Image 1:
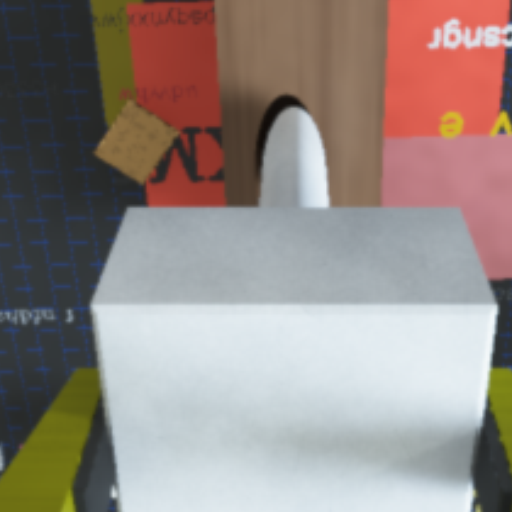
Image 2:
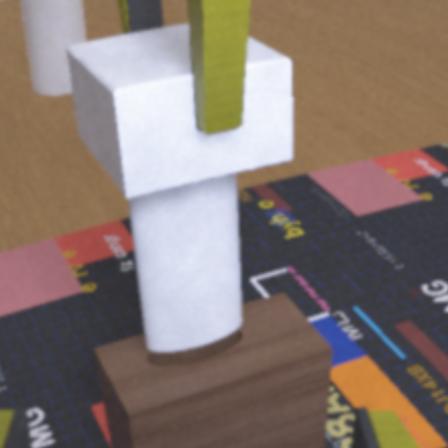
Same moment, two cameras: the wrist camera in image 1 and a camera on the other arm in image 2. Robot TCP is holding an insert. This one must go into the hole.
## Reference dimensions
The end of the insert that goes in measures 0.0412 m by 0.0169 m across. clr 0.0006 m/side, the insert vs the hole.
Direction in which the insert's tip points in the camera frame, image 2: [0.07, 0.76, 0.65]
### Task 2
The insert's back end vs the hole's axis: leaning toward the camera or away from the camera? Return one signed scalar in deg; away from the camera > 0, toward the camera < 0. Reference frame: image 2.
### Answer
1.6
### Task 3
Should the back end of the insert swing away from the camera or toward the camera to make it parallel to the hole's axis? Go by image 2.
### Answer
Toward
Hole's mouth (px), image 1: [287, 170]
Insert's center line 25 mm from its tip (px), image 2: [190, 284]
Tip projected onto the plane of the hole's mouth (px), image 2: [195, 348]
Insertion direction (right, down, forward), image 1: [-0.03, -0.52, 0.86]
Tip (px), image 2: [195, 335]
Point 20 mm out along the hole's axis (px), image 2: [192, 307]
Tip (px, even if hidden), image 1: [293, 181]
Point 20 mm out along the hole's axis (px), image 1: [289, 199]
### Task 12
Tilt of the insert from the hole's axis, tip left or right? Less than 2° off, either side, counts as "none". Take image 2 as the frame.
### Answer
none
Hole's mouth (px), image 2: [195, 346]
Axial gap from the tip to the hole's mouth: 7 mm
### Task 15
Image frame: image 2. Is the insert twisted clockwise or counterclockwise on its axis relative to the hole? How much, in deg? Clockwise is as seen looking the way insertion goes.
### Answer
0.6° clockwise
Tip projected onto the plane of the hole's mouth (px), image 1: [293, 171]
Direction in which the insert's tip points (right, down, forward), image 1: [0.00, -0.52, 0.85]
